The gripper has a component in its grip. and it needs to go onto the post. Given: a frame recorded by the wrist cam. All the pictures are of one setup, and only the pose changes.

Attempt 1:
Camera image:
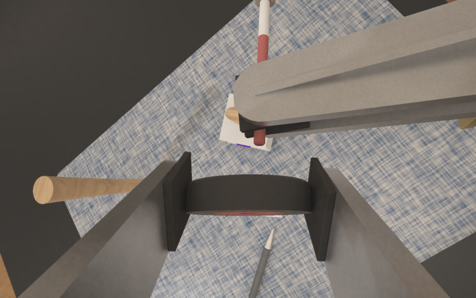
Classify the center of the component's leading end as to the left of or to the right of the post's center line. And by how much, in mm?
Left, 3.5 mm
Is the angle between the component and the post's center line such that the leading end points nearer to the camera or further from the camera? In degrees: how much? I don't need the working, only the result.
Further, 1 deg
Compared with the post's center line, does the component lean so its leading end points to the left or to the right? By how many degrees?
Left, 3 deg
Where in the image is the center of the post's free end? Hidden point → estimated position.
[259, 144]
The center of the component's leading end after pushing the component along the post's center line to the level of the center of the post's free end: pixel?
[249, 144]
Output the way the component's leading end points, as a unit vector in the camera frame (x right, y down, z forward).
[0.00, -0.96, 0.27]

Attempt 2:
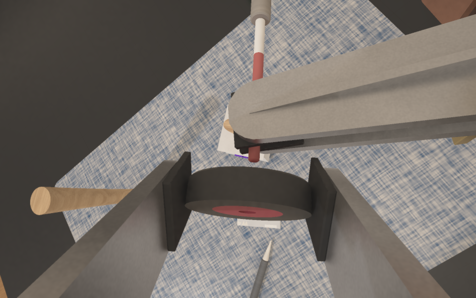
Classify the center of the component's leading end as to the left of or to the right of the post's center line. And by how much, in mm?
Left, 1.3 mm
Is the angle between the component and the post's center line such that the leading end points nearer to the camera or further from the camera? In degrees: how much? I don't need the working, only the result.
Further, 4 deg
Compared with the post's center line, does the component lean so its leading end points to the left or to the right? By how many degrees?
Right, 1 deg
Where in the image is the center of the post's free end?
[253, 161]
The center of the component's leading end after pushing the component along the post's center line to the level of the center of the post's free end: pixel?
[250, 159]
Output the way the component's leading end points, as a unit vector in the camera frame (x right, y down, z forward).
[0.08, -0.93, 0.35]

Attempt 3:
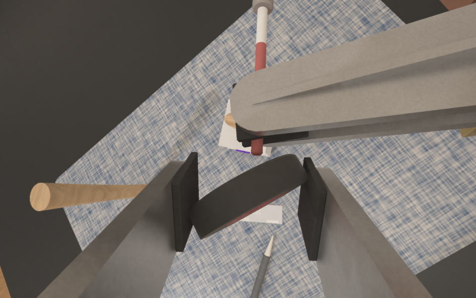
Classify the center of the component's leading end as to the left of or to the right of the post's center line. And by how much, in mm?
Left, 4.6 mm
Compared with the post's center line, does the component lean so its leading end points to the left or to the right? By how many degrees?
Left, 32 deg
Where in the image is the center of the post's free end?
[256, 154]
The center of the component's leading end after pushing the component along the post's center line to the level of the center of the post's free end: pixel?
[244, 154]
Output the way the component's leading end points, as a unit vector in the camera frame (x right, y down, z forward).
[-0.47, -0.84, 0.25]

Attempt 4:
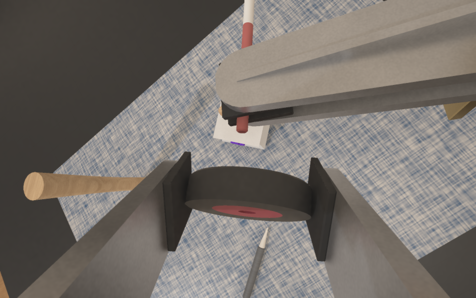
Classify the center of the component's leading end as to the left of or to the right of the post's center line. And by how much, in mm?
Right, 3.8 mm
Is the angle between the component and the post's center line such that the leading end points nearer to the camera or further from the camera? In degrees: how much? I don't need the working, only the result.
Further, 5 deg
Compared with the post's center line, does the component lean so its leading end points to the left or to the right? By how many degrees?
Right, 3 deg
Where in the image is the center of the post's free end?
[241, 132]
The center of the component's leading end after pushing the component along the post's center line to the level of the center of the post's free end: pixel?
[252, 134]
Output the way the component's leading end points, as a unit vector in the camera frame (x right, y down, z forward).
[0.11, -0.93, 0.35]

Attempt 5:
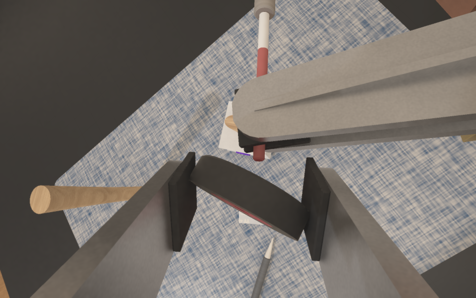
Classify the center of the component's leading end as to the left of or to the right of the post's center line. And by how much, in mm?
Left, 1.2 mm
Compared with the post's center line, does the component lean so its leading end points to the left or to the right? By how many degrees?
Right, 25 deg
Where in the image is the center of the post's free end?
[258, 160]
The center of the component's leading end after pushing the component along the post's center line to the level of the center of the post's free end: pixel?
[255, 160]
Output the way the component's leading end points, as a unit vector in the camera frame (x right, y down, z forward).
[0.48, -0.85, 0.22]

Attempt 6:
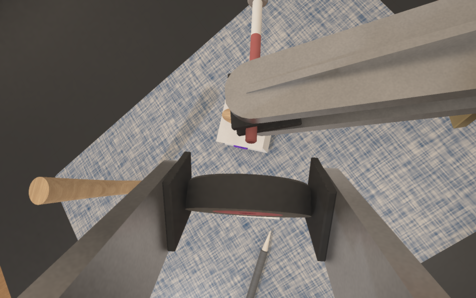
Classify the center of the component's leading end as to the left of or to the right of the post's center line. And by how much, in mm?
0.0 mm
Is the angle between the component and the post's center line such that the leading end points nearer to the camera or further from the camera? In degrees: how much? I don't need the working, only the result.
0 deg
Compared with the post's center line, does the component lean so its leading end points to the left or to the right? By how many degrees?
0 deg
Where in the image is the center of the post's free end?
[250, 142]
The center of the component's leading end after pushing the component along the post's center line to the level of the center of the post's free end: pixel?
[250, 142]
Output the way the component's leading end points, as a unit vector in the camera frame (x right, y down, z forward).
[0.06, -0.96, 0.27]

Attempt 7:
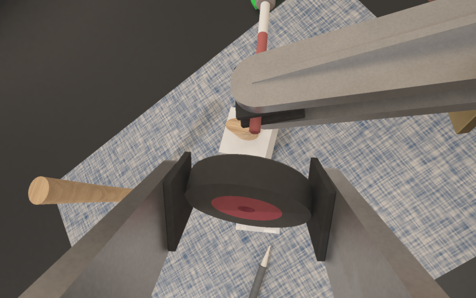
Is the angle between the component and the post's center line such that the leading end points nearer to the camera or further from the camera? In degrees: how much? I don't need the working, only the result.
Further, 9 deg
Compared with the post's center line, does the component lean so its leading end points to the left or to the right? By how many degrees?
Right, 4 deg
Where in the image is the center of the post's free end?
[254, 132]
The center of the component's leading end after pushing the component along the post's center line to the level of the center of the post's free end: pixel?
[254, 134]
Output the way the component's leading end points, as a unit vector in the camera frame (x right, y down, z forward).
[0.17, -0.86, 0.48]
